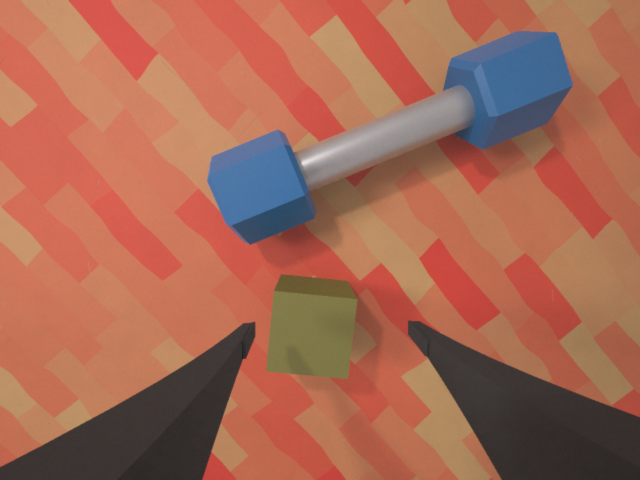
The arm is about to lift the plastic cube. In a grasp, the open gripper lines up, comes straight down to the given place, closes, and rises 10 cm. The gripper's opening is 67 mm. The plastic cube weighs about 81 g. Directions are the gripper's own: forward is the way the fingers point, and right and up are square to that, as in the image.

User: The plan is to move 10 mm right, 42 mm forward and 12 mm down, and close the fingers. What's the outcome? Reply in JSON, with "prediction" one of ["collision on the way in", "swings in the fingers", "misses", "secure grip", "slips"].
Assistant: {"prediction": "collision on the way in"}
